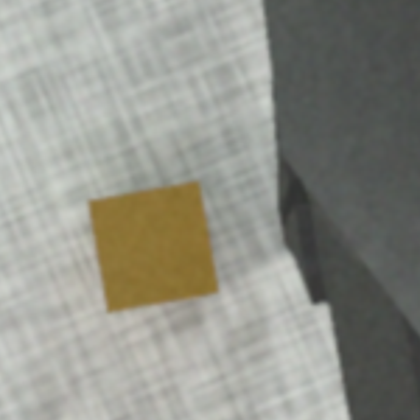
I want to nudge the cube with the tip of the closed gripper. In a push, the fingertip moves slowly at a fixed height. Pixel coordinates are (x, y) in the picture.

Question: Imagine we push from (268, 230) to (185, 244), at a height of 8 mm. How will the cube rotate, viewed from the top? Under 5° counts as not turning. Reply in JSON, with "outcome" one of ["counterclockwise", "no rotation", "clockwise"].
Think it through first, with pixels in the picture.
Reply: In the picture, it goes mostly left.
The center of mass is at (151, 249).
The push's line passes through the center of mass.
Pushing left, through the center of mass, slides it with almost no turn.
Answer: {"outcome": "no rotation"}
